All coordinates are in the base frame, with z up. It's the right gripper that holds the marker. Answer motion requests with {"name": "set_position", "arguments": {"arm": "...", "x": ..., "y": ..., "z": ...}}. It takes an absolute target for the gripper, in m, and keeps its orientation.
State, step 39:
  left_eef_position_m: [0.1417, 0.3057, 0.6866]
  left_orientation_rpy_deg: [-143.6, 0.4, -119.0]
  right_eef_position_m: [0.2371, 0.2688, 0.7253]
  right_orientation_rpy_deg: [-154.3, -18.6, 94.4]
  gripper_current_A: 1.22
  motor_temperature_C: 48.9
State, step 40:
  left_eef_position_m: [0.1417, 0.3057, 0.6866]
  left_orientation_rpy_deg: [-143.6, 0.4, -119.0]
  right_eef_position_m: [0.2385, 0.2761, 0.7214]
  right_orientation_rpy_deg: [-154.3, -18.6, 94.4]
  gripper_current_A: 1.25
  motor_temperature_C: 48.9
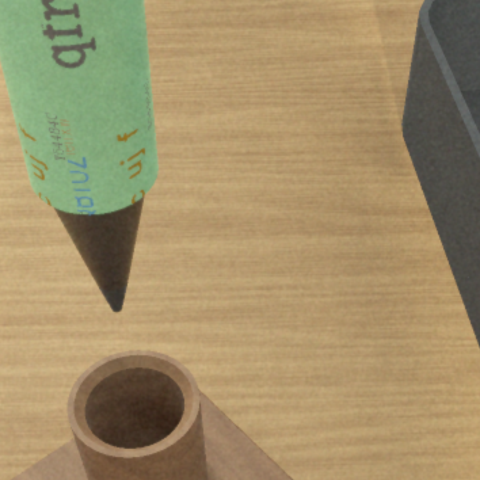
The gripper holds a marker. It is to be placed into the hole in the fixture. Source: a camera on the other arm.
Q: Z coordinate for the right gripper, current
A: 0.7214 m
